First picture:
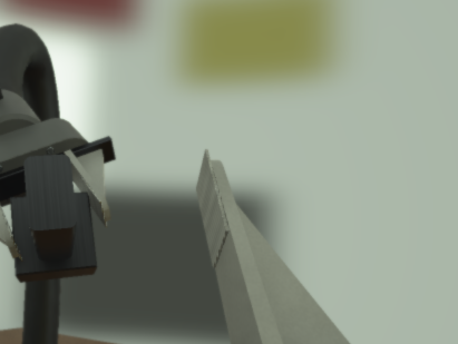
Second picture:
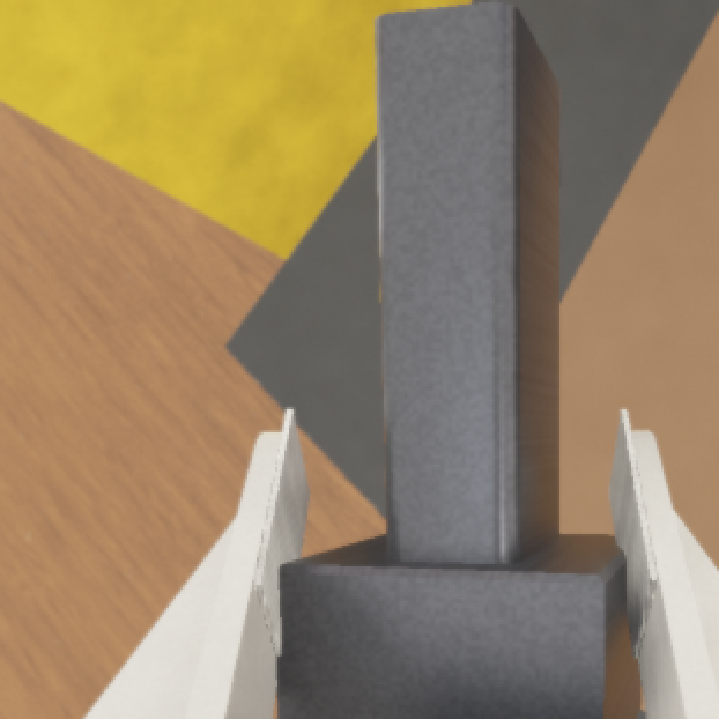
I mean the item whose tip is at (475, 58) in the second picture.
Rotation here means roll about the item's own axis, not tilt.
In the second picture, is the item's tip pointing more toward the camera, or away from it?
away
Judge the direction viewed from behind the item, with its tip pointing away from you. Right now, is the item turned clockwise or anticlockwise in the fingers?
anticlockwise
